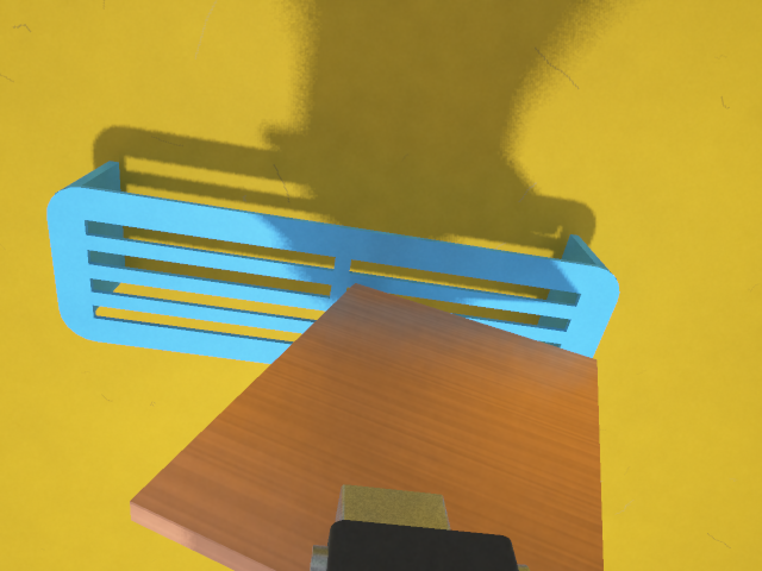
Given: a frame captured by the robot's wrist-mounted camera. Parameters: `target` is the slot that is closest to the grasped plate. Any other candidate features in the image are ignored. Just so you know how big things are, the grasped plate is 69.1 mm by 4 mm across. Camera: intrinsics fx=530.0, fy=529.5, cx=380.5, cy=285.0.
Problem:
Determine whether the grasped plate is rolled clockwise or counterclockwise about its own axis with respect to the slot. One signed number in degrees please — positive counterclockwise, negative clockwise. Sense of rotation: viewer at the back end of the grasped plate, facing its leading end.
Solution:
0.4
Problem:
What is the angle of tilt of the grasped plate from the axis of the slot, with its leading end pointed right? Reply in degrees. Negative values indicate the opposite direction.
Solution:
18.0
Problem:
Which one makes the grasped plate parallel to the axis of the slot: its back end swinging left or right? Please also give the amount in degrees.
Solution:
Right, 18.0°
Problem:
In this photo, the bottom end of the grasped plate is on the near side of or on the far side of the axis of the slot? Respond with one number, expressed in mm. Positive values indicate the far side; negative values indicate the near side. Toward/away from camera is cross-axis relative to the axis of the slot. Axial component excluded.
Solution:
-3.0
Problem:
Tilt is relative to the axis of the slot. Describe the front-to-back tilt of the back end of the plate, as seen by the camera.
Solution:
Leaning toward the camera
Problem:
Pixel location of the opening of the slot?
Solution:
(459, 310)
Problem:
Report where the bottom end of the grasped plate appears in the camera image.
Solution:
(467, 325)
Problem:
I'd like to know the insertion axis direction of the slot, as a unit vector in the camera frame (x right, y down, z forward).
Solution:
[-0.01, -0.47, 0.88]
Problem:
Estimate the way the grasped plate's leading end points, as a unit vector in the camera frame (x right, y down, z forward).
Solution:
[0.34, -0.37, 0.86]
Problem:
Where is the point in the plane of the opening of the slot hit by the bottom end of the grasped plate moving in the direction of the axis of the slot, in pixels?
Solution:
(460, 301)
